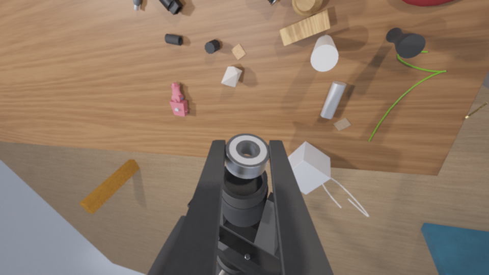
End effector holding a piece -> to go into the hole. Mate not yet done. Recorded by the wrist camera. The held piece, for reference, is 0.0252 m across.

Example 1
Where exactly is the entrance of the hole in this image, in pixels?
(243, 177)

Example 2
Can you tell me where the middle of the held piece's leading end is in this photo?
(245, 160)

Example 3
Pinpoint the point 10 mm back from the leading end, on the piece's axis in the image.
(248, 149)

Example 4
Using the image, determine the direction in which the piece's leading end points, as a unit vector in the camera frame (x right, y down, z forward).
[-0.13, 0.68, 0.72]

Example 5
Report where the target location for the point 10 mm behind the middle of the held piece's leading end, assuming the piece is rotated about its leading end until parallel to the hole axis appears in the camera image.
(245, 149)

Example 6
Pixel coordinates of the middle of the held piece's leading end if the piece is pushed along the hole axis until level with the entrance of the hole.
(245, 174)

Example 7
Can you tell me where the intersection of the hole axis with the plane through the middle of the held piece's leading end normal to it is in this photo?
(243, 164)

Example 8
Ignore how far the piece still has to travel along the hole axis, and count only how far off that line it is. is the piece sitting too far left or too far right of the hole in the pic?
too far right

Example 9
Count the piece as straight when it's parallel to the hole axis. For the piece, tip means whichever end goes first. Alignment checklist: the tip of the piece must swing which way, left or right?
right

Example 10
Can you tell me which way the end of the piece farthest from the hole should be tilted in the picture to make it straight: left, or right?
Left

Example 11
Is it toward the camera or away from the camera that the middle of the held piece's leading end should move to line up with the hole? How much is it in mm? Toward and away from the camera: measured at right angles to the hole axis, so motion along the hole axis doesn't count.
2.6 mm toward

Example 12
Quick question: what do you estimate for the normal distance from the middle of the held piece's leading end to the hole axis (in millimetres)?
2.9
